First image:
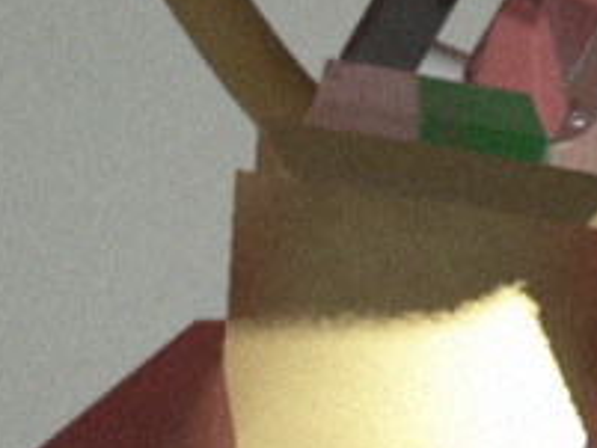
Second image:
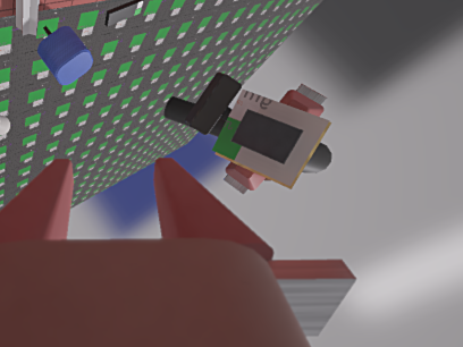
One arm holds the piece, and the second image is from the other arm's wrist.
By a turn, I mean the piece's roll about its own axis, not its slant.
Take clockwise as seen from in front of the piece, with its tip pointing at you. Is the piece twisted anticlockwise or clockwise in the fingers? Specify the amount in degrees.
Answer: anticlockwise, 11°
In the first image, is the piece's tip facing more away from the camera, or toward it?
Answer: away
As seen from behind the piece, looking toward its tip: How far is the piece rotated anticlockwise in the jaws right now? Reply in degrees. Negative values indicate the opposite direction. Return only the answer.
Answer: -11
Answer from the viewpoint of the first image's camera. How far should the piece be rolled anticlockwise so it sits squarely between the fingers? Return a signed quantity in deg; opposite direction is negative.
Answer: +11
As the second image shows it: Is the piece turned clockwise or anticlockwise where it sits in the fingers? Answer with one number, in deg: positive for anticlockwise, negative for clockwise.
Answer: +11
